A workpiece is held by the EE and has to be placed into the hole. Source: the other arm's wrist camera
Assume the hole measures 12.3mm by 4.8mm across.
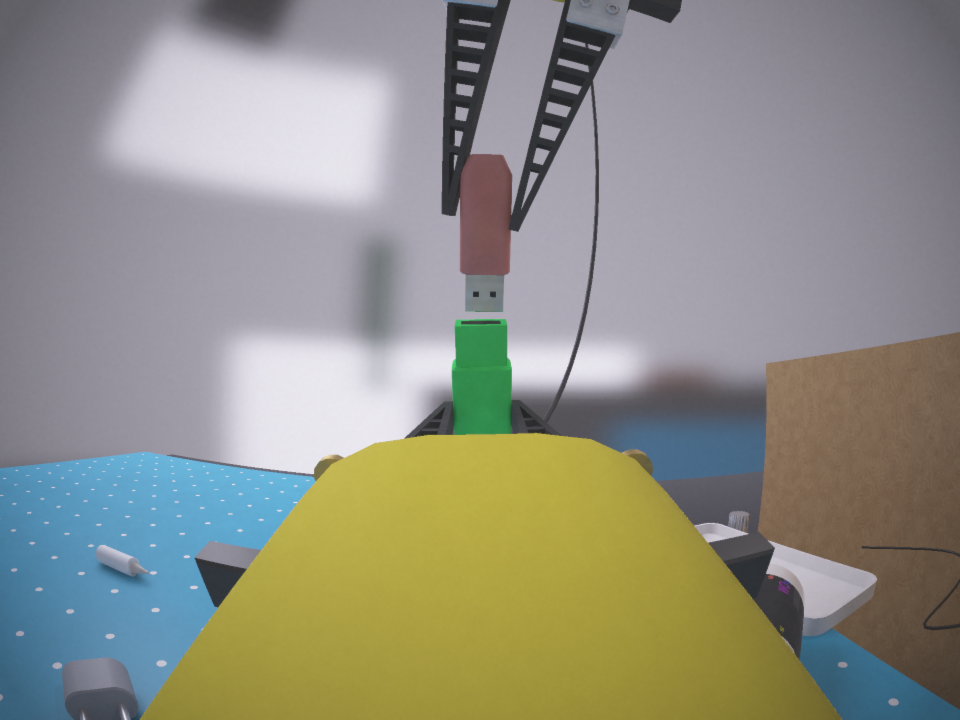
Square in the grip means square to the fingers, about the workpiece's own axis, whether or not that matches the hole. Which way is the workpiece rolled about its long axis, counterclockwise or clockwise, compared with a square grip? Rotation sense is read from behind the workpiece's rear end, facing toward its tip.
Counterclockwise
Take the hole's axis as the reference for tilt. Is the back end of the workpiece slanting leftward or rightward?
It slants rightward.
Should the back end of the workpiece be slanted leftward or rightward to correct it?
It should be slanted leftward.
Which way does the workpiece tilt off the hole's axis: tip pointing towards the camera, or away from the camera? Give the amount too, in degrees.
Away, 2°
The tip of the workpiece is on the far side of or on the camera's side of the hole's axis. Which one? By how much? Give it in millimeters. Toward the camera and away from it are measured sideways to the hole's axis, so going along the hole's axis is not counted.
Far side, 3.9 mm
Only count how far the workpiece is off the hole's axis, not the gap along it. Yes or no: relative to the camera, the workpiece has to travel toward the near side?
Yes
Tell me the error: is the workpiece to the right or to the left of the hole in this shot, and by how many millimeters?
To the right, 1.1 millimeters
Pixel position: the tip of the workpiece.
[484, 310]
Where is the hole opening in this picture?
[480, 322]
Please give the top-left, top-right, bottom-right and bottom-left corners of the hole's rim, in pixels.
[461, 320], [500, 320], [501, 324], [460, 324]
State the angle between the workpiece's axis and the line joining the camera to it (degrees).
76°
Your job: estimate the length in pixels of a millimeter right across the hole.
3.2
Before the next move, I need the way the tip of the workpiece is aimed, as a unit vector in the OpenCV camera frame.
[-0.01, 0.93, 0.36]
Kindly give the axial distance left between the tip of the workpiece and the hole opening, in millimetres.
3.0 mm
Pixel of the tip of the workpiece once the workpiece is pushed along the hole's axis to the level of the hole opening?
[484, 319]
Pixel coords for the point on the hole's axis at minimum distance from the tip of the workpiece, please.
[480, 313]
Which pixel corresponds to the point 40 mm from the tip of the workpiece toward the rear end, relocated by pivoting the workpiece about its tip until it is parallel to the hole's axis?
[481, 183]
